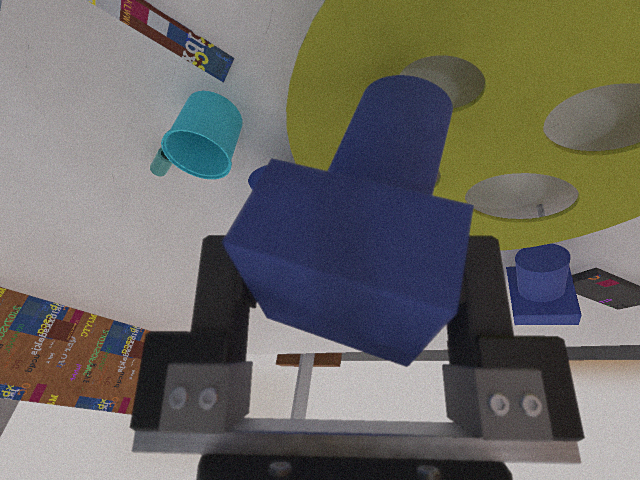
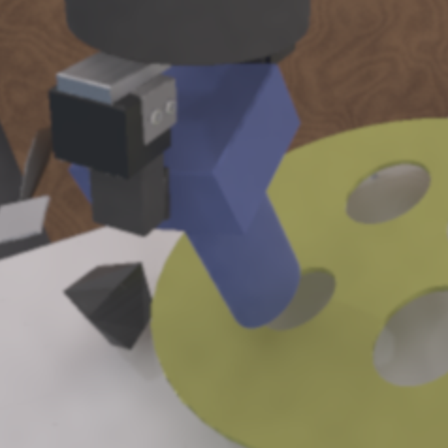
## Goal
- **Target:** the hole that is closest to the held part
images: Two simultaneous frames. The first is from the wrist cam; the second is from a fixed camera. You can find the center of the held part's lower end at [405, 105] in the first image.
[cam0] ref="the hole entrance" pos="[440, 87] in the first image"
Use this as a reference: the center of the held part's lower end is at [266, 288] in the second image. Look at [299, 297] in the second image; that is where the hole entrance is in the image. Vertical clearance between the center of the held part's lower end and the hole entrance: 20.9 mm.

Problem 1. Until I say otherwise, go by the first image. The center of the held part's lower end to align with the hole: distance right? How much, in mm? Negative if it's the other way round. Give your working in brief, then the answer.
Tip at [405, 105], hole at [440, 87]
Gap along the axis ≈ 20.9 mm
Pushed straight in, it lands at [406, 77]
Its miss has a component of 34.0 px left
Scale that way ≈ 2.13 px/mm
Offset = 34.0 / 2.13 = 16.0 mm
=> 16.0

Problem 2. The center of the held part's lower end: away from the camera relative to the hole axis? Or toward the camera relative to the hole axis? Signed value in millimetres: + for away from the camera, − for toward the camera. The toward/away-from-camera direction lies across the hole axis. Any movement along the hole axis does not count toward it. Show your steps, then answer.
The first image: tip at [405, 105], hole at [440, 87]
The second image: tip at [266, 288], hole at [299, 297]
Let g be the gap along the axis, d the offset away from the first image's camera, and s the offset to the right in the first image
s ≈ -15.9 mm
In the first image it looks 5.0 mm out along the axis: 0.59 g + 0.81 d + 0.06 s = 5.0
In the second image it looks 7.8 mm out along the axis: 0.76 g - 0.22 d + 0.61 s = 7.8
Solving: g = 20.8 mm, d = -7.8 mm
=> -7.8

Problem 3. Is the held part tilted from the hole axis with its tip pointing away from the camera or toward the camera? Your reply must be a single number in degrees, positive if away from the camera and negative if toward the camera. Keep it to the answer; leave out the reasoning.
4

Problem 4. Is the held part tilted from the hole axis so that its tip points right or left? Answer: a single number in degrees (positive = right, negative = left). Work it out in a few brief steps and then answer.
Tip at [405, 105]
50 mm back along its center line: [378, 184]
If it were straight, that would be at [403, 191]
The difference has a component of 25.0 px left
At about 2.61 px/mm, that's 25.0 / 2.61 = 9.6 mm
Its rear end leans asin(9.6 / 50) = 11° that way, so its tip points right
=> 11

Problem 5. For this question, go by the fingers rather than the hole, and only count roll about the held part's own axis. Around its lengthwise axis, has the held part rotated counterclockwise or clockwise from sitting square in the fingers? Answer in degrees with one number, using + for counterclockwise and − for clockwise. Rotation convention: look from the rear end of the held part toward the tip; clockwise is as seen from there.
1

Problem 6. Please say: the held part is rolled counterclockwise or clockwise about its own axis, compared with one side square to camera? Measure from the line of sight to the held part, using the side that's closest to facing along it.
Counterclockwise

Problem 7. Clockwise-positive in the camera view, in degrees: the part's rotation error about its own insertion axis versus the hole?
-11°

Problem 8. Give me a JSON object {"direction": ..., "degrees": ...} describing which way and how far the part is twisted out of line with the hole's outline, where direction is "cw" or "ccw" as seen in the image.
{"direction": "ccw", "degrees": 11}
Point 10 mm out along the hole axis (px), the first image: [441, 100]
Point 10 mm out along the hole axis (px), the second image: [295, 281]
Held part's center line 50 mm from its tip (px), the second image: [228, 214]
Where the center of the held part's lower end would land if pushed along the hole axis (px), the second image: [275, 322]

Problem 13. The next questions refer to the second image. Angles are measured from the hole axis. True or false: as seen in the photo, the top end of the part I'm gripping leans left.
True

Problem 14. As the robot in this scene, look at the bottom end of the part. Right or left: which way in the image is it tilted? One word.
right
